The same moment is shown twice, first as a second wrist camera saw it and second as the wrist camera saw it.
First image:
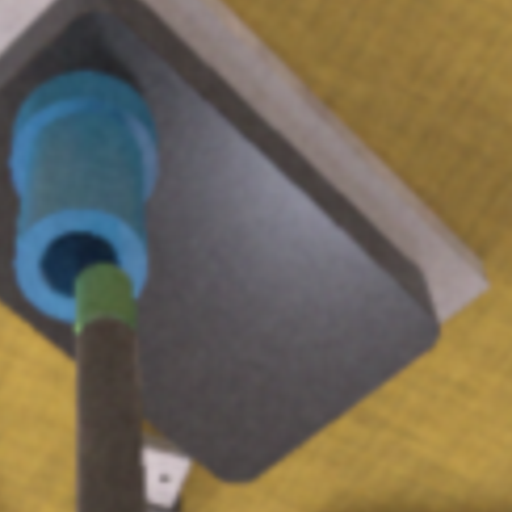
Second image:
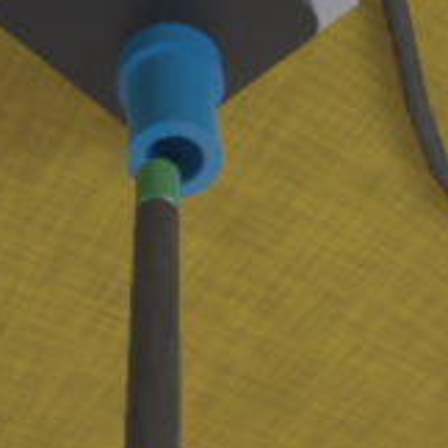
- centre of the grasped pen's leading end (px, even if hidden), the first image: (104, 285)
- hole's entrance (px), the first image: (81, 266)
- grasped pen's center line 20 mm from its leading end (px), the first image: (107, 376)
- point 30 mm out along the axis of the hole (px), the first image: (76, 402)
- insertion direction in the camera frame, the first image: [0.00, -0.59, 0.80]
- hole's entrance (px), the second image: (174, 160)
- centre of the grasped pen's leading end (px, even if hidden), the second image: (157, 173)
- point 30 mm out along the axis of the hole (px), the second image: (178, 262)
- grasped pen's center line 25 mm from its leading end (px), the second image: (155, 258)
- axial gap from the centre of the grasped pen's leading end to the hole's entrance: 4.5 mm
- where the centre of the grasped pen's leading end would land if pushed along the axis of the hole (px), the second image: (157, 160)
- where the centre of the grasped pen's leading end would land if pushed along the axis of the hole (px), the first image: (104, 267)
